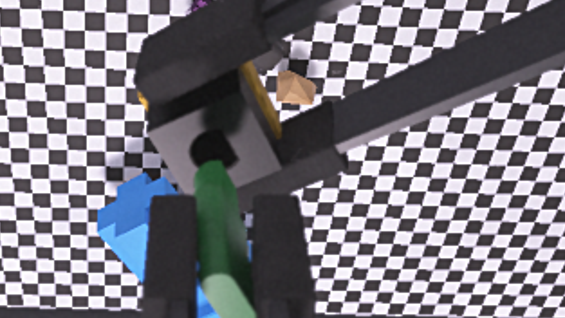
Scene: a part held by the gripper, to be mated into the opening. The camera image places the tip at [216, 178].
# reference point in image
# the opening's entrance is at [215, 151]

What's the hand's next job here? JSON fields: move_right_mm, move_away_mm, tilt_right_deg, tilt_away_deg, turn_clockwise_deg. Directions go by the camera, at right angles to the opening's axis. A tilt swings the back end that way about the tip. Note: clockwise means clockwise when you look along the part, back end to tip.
{"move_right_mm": 0.4, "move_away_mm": -0.5, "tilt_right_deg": 0, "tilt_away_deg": 0, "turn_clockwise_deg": 0}
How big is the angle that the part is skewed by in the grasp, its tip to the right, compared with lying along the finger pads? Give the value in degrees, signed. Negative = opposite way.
-3
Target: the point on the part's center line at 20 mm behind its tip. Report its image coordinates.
[222, 239]
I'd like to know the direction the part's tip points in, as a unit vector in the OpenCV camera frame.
[-0.03, -0.63, 0.78]
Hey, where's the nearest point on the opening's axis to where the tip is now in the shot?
[218, 176]
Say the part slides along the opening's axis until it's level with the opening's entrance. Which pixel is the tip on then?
[214, 153]
